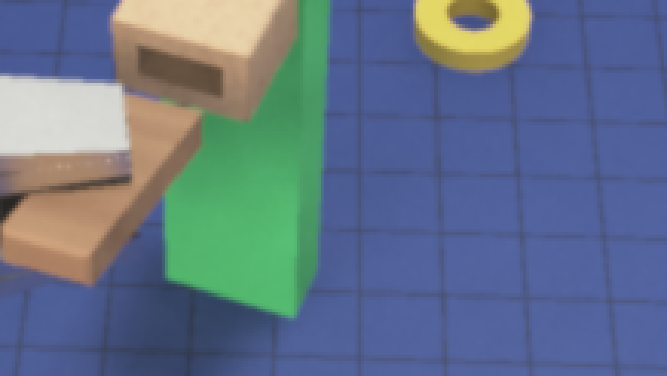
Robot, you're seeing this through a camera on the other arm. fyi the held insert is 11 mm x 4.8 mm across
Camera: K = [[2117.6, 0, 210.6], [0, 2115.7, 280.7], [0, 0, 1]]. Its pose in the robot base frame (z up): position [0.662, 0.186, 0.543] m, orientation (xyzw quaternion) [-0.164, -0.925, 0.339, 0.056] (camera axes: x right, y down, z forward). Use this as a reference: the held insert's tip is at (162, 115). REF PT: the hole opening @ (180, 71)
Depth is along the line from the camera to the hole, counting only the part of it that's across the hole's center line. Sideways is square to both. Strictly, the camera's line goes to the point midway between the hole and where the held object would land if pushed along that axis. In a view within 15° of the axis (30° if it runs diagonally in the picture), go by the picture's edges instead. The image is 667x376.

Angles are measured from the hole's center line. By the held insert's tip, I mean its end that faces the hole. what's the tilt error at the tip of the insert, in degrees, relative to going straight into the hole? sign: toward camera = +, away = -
-11°
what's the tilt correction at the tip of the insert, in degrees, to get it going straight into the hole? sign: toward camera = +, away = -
+11°
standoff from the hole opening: 7 mm
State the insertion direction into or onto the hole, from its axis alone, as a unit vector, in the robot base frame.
[-0.67, -0.74, 0.00]
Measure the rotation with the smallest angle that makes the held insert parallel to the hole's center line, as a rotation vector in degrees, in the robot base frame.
[-9, 8, 1]
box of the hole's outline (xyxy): [136, 44, 223, 98]
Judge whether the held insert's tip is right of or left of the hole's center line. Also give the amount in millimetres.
right, 1 mm
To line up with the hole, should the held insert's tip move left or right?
left
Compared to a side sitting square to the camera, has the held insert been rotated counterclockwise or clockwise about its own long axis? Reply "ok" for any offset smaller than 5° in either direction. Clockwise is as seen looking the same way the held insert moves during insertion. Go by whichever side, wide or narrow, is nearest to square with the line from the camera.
counterclockwise
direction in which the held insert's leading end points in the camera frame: [0.39, -0.55, 0.74]
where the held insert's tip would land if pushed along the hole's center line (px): (184, 77)
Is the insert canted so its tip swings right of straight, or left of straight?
Right
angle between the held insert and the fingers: 63°
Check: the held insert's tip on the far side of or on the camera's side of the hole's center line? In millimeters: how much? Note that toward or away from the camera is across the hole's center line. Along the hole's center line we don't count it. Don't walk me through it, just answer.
far side, 1 mm
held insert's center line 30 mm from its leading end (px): (52, 249)
